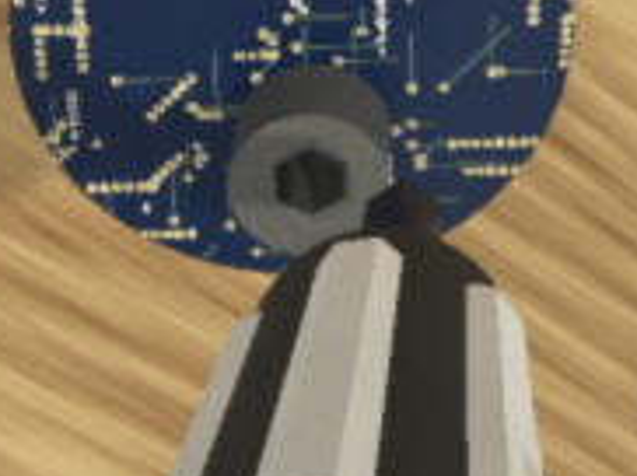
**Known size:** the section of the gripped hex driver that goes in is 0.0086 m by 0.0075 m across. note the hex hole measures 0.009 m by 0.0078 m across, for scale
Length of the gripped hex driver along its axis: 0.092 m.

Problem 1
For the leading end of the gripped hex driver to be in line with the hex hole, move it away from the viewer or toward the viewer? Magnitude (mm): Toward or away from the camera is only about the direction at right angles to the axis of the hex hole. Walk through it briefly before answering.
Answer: Tip at (403, 219), hex hole at (309, 186)
Gap along the axis ≈ 15.6 mm
Pushed straight in, it lands at (401, 136)
Its miss has a component of 50.8 px toward the viewer
Scale that way ≈ 7.69 px/mm
Offset = 50.8 / 7.69 = 6.6 mm
=> away, 6.6 mm
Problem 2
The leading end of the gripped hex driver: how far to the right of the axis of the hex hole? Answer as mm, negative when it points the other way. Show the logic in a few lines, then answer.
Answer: Tip at (403, 219), hex hole at (309, 186)
Gap along the axis ≈ 15.6 mm
Pushed straight in, it lands at (401, 136)
Its miss has a component of 90.3 px to the right
Scale that way ≈ 8.81 px/mm
Offset = 90.3 / 8.81 = 10.2 mm
=> +10.2
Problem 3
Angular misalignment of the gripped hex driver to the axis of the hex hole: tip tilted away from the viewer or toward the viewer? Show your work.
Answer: If it were straight, the gripped hex driver would be seen about 35° from end-on
It's seen about 16° from end-on
Its tail end leans 35 - 16 = 19° toward the viewer, so its tip points away from the viewer
=> away
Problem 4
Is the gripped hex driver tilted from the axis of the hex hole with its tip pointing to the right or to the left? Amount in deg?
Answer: right, 4 deg
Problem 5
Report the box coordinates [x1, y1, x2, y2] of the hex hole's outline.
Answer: [274, 153, 344, 218]
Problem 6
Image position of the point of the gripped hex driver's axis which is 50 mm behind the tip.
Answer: (376, 419)
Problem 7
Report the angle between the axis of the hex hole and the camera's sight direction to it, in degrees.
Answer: 34 deg
